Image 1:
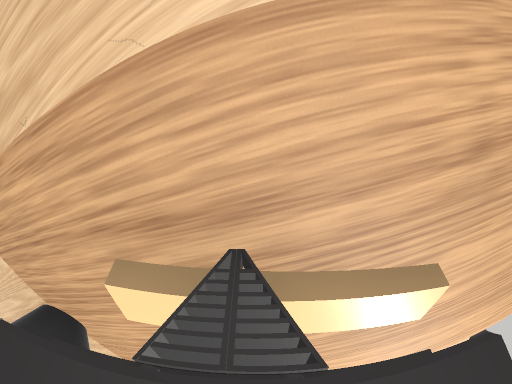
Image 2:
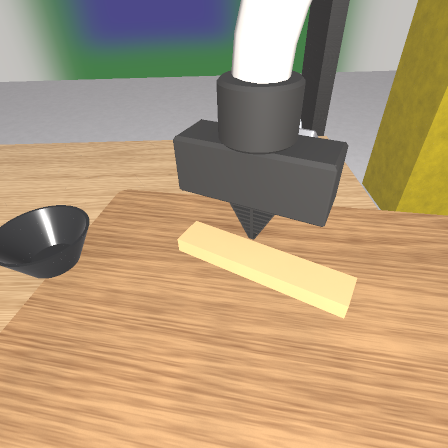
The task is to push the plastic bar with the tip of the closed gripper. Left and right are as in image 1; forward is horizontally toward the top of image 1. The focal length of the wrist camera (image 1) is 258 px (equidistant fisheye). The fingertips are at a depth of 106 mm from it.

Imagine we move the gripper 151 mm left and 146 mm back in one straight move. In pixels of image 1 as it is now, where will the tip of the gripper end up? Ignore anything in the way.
(94, 340)

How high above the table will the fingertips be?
6 mm

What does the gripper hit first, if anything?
The plastic bar
